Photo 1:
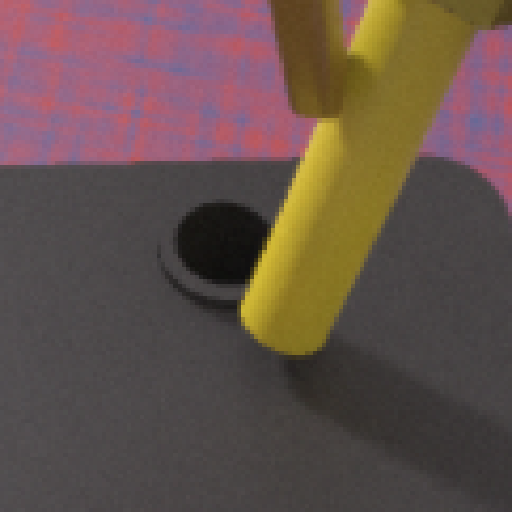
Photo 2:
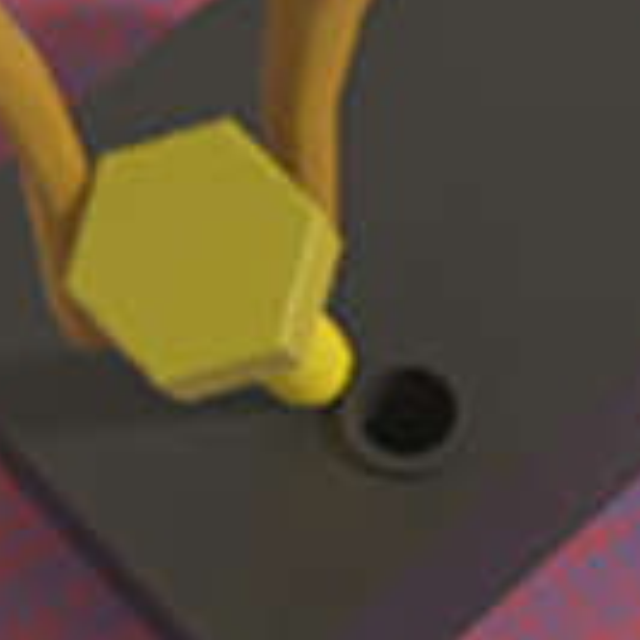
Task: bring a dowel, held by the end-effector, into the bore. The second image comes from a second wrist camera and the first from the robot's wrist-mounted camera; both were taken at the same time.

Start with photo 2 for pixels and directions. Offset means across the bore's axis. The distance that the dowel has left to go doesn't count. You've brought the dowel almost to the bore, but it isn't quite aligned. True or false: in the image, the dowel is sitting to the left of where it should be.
True
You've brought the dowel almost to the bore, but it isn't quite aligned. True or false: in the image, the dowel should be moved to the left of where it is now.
False
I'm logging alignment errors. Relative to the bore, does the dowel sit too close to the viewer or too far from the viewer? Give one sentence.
It sits too far from the viewer.
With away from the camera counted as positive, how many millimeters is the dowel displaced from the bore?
6 mm
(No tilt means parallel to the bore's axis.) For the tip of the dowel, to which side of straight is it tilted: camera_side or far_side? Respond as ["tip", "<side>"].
["tip", "far_side"]
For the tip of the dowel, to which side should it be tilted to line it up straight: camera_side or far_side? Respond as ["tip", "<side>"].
["tip", "camera_side"]
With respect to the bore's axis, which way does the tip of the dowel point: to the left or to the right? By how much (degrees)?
7 degrees right
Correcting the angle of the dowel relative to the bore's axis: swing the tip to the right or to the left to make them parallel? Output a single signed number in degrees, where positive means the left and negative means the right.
+7
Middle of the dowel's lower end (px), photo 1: [284, 321]
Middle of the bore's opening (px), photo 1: [226, 243]
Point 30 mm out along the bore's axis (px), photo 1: [241, 26]
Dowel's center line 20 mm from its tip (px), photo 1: [354, 168]
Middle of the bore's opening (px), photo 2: [407, 410]
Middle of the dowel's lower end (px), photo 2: [306, 362]
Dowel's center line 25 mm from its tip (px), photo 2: [259, 318]
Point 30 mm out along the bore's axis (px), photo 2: [397, 260]
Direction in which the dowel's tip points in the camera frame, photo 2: [0.14, -0.01, 0.99]
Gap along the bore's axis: 2 mm
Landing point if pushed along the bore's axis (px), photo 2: [307, 369]
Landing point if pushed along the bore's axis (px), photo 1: [283, 329]
